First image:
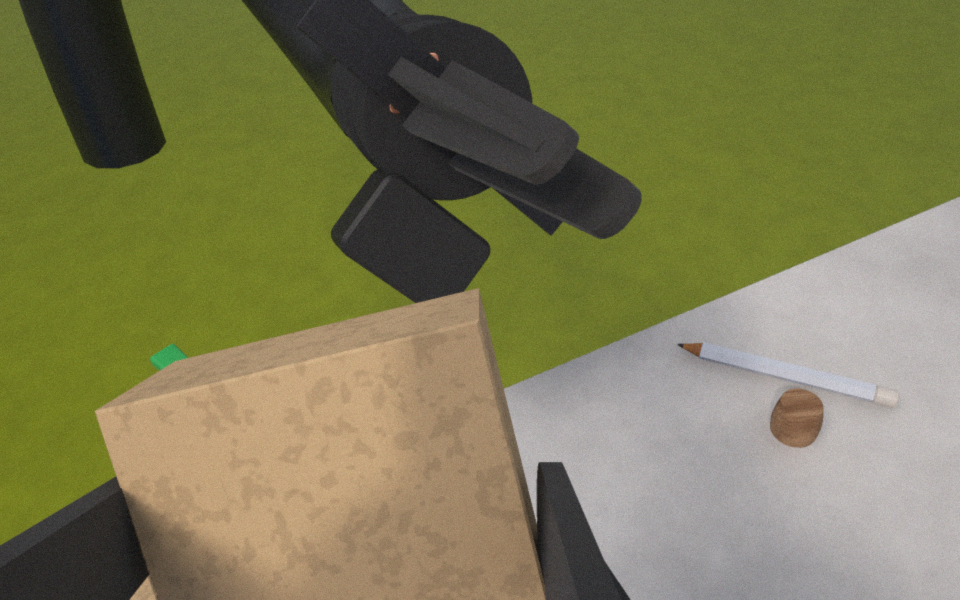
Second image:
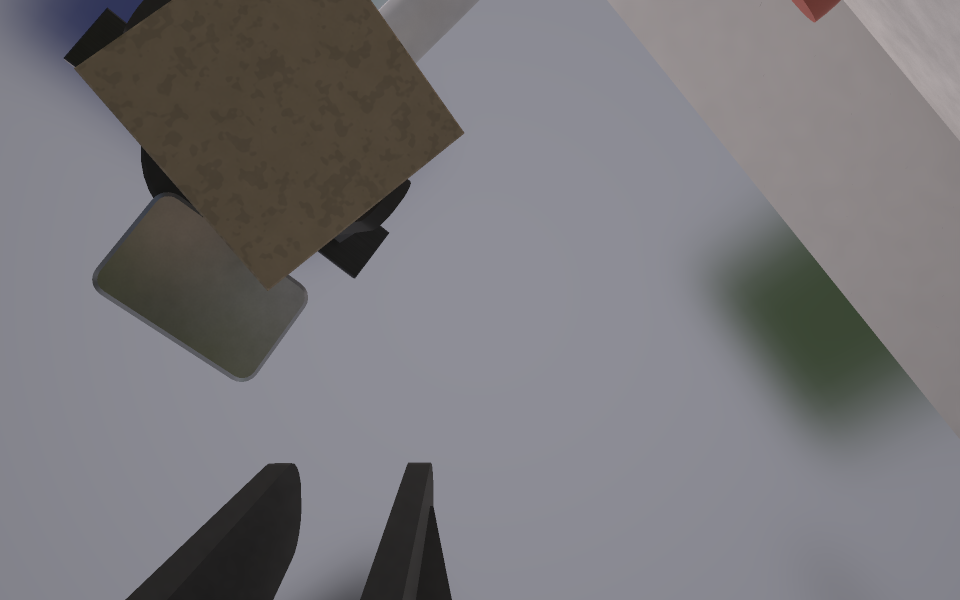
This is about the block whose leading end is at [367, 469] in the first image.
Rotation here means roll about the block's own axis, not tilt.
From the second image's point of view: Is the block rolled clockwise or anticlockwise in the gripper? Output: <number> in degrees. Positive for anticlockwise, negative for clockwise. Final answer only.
-13
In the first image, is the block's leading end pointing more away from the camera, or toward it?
away
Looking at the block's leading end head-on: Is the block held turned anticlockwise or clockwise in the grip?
clockwise
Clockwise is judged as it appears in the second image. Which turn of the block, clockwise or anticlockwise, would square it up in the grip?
anticlockwise
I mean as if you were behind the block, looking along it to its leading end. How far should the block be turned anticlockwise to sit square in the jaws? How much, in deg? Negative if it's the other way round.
-13
